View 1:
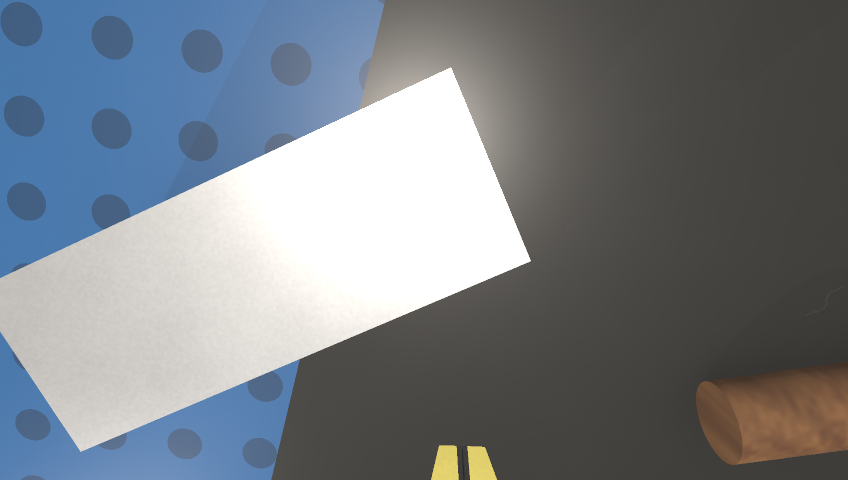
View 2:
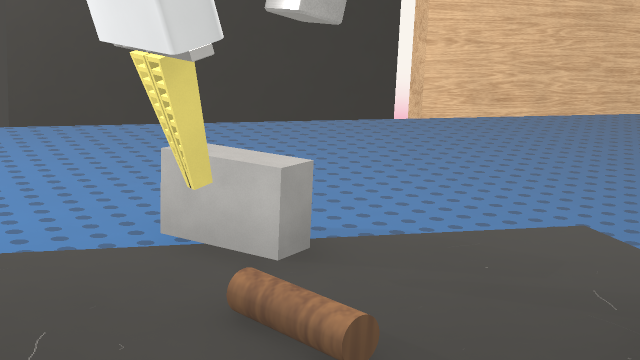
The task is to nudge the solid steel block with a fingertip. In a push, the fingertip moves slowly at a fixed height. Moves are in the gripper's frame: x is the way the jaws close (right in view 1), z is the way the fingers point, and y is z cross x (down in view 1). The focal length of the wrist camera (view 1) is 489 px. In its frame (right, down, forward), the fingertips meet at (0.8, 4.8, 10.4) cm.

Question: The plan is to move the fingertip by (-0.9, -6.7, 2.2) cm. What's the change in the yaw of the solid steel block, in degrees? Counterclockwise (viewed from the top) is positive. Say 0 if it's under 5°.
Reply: 33

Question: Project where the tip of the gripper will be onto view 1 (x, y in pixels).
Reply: (427, 124)

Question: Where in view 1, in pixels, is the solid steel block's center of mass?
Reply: (292, 242)

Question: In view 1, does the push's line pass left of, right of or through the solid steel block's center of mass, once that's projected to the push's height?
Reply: Right of it
